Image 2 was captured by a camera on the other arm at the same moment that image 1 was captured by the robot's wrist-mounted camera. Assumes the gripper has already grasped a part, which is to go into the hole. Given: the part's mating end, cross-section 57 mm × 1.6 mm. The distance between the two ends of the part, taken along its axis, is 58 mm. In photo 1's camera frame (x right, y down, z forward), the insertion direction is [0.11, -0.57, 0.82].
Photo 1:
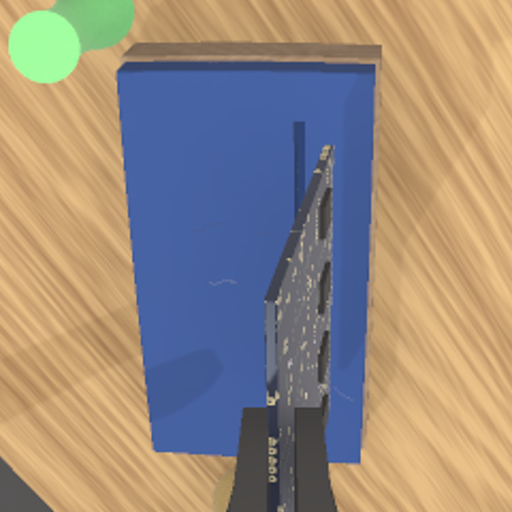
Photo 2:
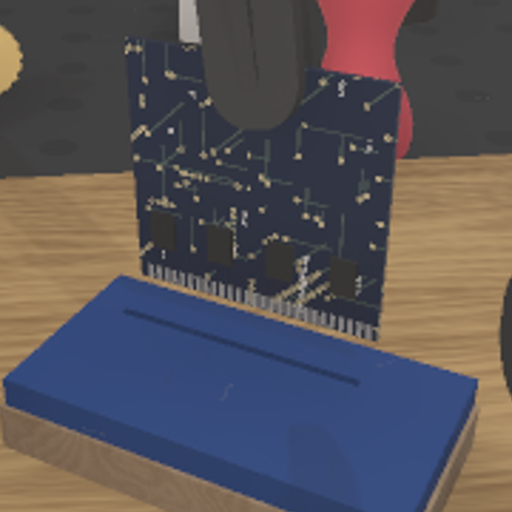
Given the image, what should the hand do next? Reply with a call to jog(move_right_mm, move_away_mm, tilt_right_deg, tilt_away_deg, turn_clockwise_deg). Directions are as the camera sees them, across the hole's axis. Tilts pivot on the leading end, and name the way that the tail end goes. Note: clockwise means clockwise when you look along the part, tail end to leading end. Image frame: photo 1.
jog(-6.1, -0.6, 3, 0, 0)

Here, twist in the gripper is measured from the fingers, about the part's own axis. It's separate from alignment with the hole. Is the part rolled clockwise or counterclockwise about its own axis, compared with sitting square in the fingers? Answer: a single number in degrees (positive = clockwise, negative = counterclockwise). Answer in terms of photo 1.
-1
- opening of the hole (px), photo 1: [299, 260]
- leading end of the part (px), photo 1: [327, 286]
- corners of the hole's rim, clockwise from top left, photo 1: [293, 123], [305, 123], [304, 381], [295, 380]
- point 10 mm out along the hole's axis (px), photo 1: [294, 284]
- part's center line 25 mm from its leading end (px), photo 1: [308, 356]
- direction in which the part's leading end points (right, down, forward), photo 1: [0.17, -0.56, 0.81]
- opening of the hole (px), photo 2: [235, 345]
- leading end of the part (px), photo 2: [254, 305]
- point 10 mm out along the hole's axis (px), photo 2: [236, 307]
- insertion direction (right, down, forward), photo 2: [0.01, 0.86, 0.51]
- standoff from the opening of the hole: 8 mm
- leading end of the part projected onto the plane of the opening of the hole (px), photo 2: [253, 333]
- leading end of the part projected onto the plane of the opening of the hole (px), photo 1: [330, 268]
